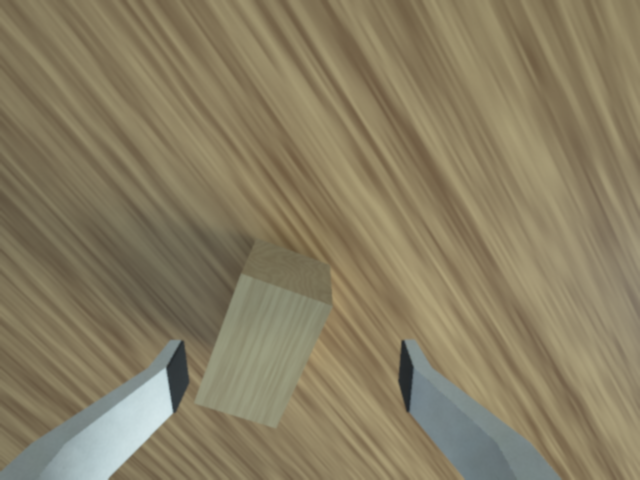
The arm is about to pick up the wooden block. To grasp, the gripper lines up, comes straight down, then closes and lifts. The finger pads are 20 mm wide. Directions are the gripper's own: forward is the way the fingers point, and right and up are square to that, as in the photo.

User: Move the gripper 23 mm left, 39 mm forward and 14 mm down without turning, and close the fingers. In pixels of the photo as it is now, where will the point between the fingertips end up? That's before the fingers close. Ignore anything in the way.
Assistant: (254, 335)

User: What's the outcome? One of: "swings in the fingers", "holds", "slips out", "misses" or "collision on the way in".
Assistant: holds
